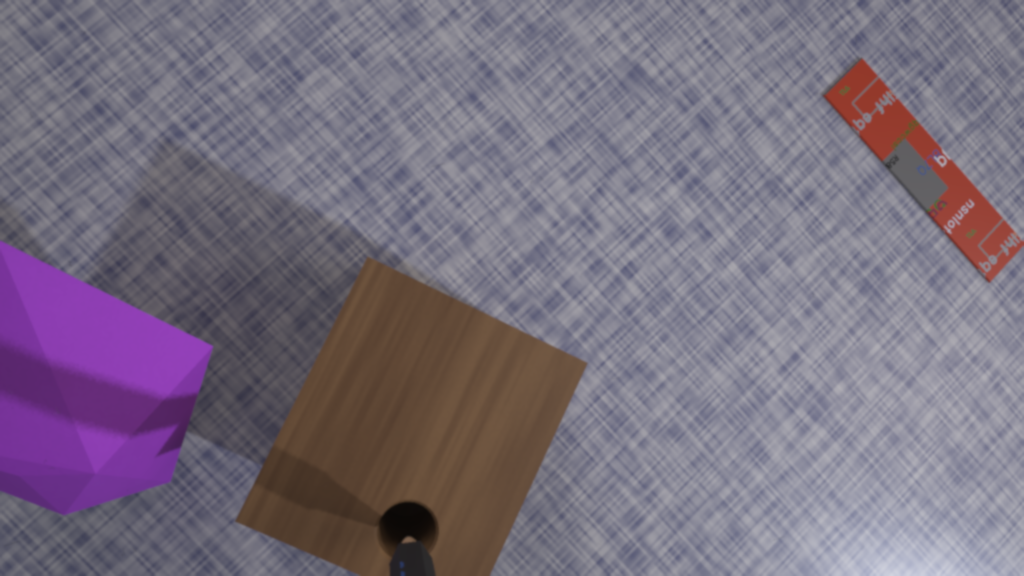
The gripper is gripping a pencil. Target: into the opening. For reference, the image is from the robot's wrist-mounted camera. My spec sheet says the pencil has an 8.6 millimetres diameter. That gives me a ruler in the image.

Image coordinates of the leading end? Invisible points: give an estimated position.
[408, 537]

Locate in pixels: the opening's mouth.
[406, 531]

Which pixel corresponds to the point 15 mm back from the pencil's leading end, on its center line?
[410, 560]

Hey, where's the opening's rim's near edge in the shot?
[406, 502]

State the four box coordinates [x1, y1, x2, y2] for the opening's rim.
[376, 502, 436, 561]

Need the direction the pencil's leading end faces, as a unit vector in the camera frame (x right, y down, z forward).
[-0.18, 0.04, 0.98]

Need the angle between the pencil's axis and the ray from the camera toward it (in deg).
17 degrees

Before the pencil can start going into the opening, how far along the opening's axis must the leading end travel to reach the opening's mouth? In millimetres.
1 mm

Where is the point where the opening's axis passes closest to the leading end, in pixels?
[406, 533]

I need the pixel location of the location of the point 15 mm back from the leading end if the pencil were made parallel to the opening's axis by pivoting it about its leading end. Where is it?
[407, 560]

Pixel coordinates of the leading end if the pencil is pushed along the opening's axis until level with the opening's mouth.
[408, 535]

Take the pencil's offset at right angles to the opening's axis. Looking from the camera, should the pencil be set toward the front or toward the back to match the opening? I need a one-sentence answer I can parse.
It should be set toward the front.

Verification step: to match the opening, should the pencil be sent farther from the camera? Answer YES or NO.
NO
